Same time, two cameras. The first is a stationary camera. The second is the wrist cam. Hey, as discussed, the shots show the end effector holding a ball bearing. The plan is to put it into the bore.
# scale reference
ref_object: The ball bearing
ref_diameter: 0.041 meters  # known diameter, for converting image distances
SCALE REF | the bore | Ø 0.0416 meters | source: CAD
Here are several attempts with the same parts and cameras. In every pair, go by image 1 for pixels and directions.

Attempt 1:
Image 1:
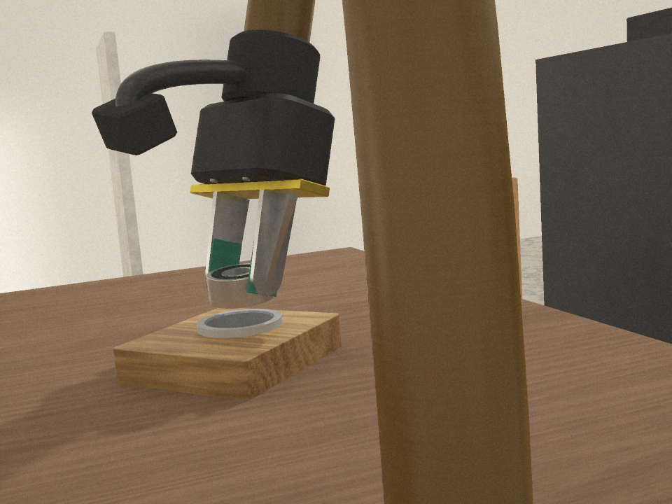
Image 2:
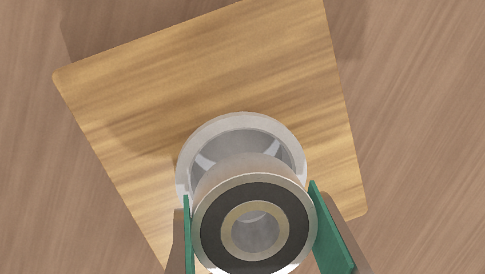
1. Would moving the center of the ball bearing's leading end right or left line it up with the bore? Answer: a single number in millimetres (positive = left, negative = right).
3
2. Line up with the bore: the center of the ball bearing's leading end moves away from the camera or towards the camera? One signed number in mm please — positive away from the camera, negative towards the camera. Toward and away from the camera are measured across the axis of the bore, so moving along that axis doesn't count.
-3
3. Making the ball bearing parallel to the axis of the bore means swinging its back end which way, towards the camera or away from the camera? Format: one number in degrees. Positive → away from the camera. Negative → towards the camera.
4
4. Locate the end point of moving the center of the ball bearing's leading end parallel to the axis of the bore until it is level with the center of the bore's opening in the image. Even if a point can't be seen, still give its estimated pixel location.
(244, 317)

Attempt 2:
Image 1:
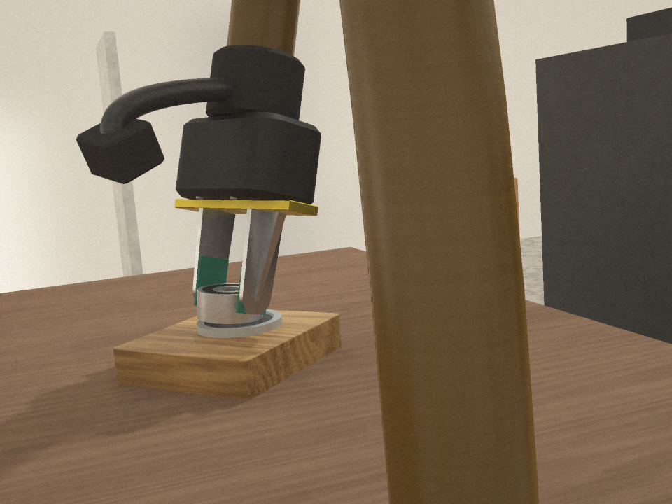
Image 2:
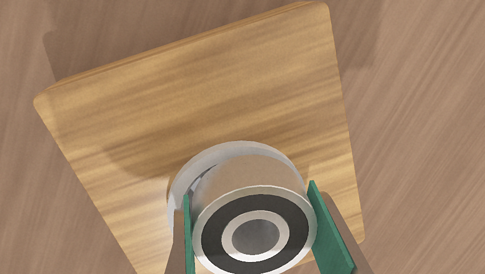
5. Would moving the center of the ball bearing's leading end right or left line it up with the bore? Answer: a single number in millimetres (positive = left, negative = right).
-6
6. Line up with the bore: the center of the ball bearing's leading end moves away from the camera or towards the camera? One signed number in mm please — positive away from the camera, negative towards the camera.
0
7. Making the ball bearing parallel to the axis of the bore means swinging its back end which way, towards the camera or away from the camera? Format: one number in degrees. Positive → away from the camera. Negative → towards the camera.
-1
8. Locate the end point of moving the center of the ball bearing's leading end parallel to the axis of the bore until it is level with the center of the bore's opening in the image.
(230, 319)

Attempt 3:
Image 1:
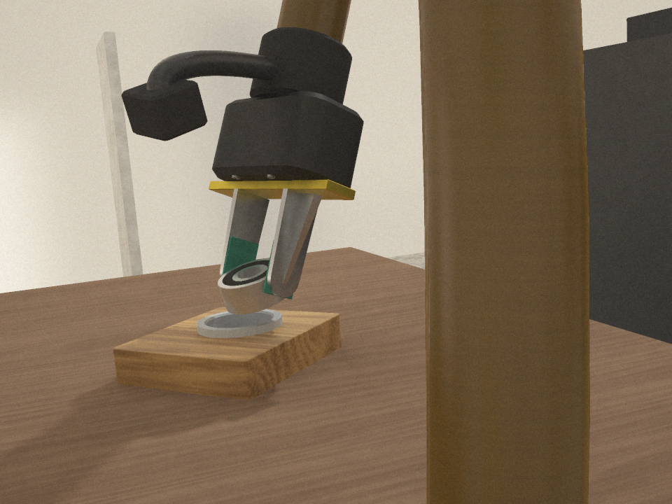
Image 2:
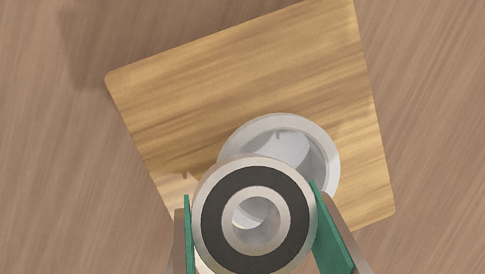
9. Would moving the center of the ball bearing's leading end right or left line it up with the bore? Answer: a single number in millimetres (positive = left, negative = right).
13
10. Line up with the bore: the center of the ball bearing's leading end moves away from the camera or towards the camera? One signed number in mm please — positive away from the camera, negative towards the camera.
11
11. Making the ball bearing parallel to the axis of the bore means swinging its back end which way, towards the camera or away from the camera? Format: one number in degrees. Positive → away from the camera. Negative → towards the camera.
10
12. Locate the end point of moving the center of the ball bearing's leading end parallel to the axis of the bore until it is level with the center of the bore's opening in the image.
(260, 320)

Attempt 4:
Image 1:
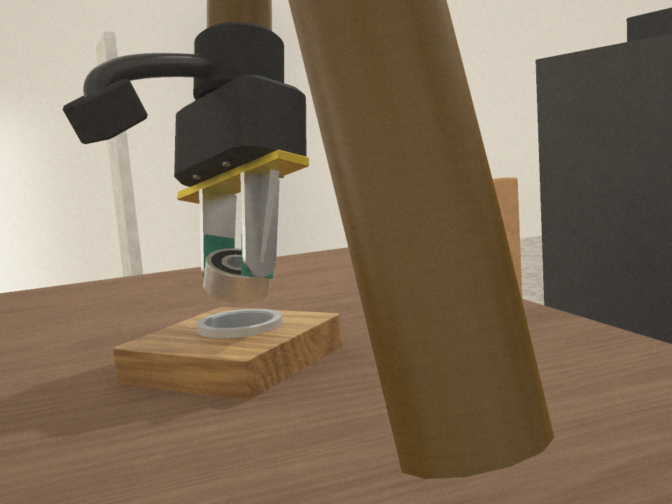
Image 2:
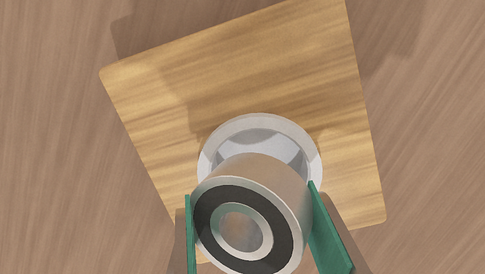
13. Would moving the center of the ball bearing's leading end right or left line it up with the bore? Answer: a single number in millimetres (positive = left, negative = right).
0
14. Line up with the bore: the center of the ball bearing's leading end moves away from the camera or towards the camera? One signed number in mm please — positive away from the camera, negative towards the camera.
0
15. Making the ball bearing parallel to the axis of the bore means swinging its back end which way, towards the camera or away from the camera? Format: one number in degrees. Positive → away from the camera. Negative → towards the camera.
17
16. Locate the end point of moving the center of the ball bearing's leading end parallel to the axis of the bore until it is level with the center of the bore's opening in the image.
(239, 318)
